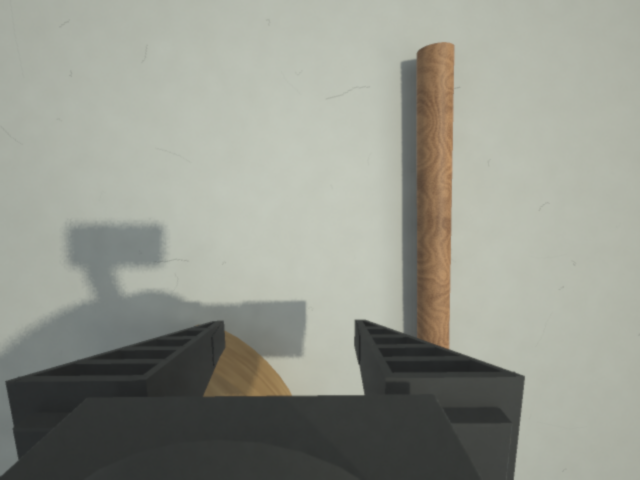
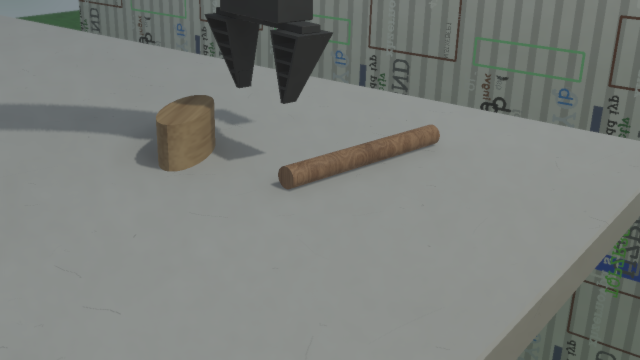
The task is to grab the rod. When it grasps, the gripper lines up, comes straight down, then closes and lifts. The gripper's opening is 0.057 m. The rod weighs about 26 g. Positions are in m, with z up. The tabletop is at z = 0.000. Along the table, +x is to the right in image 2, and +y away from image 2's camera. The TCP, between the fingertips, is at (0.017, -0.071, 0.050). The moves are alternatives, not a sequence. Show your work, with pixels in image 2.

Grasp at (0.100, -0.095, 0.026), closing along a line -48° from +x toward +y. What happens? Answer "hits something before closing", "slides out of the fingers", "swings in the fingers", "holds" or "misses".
Open fingertips: (340, 124) and (389, 141)
Their height above the table: 0.026 m
Way in: clear.
Between the pads: nothing. They close 0.008 m short of it.
Answer: misses

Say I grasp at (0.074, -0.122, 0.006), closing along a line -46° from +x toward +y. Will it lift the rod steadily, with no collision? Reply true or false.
Open fingertips: (307, 156) and (359, 175)
Their height above the table: 0.006 m
Way in: clear.
The fingers overlap it by 0.012 m from their tips.
Width at the pads: 0.017 m
Once gripped, the pads press on it head-on.
Weight: about 26 g
Center of mass: (365, 154), 0.035 m horizontally from the middle of where it's gripped
The pads can hold that.
Answer: true
